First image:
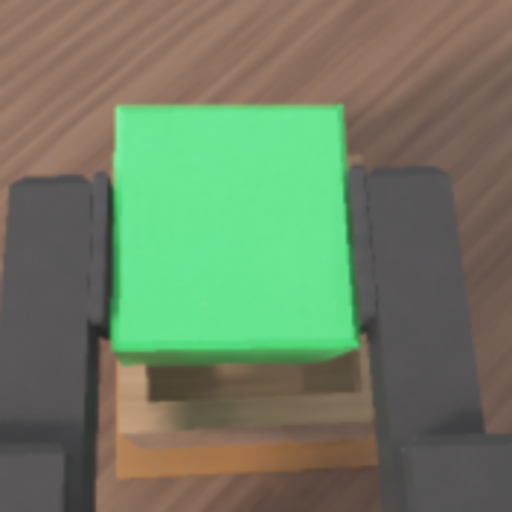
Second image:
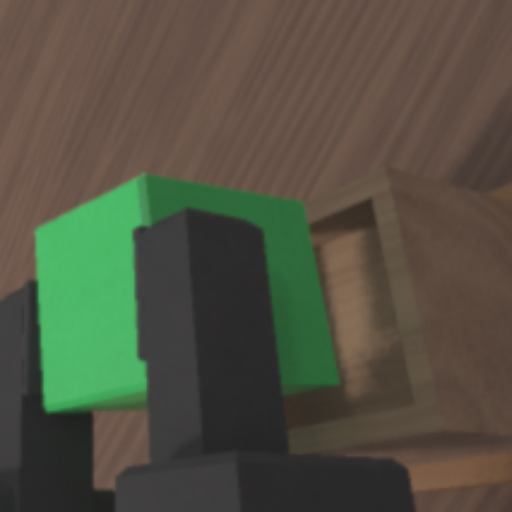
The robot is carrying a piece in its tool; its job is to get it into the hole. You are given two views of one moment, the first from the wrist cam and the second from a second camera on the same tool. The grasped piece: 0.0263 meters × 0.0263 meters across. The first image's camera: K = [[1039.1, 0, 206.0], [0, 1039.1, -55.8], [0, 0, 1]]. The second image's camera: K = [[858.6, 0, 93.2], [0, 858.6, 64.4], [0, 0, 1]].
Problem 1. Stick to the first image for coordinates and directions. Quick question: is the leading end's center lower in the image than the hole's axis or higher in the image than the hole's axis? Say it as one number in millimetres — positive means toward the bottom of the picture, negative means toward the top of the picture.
-1.5
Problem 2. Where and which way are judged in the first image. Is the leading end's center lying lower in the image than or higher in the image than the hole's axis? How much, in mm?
Higher, 1.5 mm
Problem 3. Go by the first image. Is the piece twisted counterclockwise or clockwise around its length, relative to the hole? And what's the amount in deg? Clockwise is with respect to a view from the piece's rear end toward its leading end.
Clockwise, 1 deg
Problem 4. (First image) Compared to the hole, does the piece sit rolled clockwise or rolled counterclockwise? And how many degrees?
Clockwise, 1 deg
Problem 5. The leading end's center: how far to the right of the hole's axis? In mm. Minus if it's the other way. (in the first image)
-4.0
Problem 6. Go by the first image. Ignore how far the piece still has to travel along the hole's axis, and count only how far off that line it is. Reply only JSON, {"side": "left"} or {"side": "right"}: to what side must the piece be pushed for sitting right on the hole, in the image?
{"side": "right"}
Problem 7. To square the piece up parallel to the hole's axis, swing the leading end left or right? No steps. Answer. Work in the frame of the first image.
Right
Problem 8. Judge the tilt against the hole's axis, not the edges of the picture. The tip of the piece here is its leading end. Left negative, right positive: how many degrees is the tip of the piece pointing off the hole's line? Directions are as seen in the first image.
-4°
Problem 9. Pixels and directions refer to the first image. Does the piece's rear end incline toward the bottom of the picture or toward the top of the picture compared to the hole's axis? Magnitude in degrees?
Down, 5 deg
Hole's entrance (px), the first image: (247, 285)
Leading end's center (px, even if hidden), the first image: (218, 262)
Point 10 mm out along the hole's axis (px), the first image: (248, 270)
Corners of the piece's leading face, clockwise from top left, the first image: (131, 174), (302, 172), (312, 356), (128, 359)
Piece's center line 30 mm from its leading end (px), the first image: (232, 224)
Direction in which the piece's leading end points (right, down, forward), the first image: [-0.04, 0.42, 0.91]
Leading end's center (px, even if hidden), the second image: (259, 307)
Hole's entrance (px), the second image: (317, 318)
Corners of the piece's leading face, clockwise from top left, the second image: (195, 250), (303, 208), (337, 379), (216, 402)
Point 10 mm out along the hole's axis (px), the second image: (269, 311)
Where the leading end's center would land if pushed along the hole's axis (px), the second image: (297, 313)
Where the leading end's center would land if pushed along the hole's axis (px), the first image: (219, 275)
